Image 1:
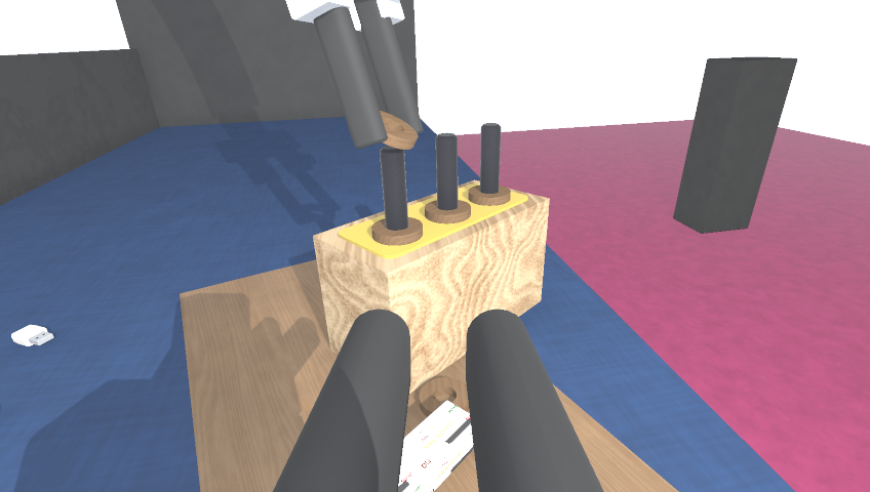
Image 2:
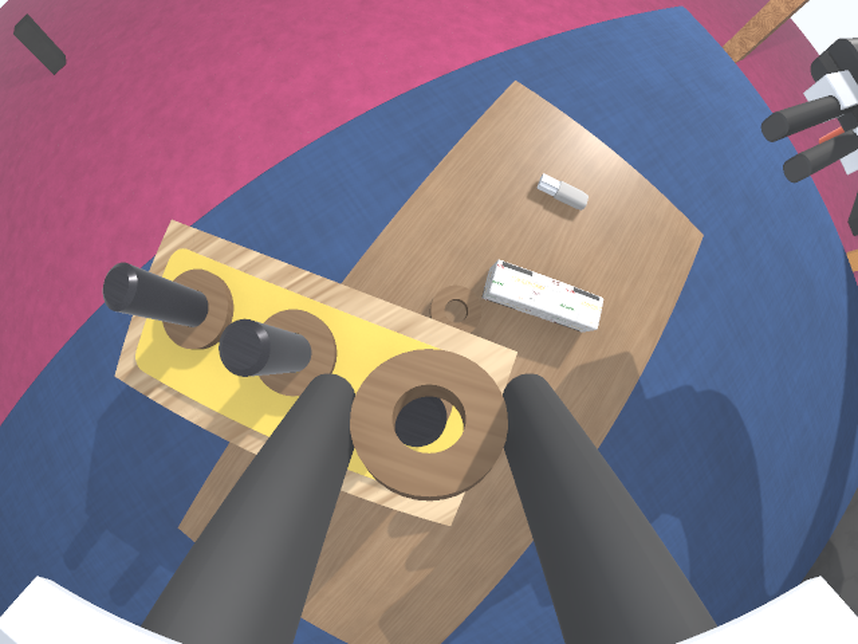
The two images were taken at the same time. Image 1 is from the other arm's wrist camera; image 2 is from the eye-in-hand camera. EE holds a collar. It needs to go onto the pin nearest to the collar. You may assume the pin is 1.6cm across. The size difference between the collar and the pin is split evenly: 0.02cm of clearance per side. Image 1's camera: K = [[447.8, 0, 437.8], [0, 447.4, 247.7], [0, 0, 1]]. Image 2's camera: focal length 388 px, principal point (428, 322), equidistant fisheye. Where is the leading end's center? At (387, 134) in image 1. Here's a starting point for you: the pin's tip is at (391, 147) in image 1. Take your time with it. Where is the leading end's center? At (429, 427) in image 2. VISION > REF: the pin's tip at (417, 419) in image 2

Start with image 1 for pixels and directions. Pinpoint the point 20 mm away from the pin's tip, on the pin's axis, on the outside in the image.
(389, 115)

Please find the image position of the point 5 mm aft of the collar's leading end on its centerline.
(390, 127)

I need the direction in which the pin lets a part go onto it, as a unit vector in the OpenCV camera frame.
[0.02, 0.90, 0.43]

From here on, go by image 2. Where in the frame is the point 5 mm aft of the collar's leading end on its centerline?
(429, 420)

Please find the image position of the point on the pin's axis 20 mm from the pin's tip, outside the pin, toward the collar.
(423, 432)

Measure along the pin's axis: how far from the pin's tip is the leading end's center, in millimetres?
8.6 mm

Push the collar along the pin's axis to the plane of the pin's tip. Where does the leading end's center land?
(426, 422)

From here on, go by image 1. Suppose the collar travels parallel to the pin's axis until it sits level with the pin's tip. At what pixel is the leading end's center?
(388, 147)

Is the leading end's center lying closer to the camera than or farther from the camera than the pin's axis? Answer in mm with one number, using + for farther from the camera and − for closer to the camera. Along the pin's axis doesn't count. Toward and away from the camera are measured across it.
-1.4

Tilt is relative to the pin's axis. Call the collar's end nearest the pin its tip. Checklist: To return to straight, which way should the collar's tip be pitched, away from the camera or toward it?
The tip should be pitched 11° toward the camera.

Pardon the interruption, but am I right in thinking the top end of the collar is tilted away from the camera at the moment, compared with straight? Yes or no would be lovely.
No

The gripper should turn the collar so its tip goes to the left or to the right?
So the tip goes to the right.

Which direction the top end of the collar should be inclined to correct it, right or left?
It should be inclined to the left.

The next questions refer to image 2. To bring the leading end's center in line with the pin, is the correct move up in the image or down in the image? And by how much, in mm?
0.9 mm up

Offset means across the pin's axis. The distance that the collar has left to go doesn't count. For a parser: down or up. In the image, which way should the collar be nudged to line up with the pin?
up
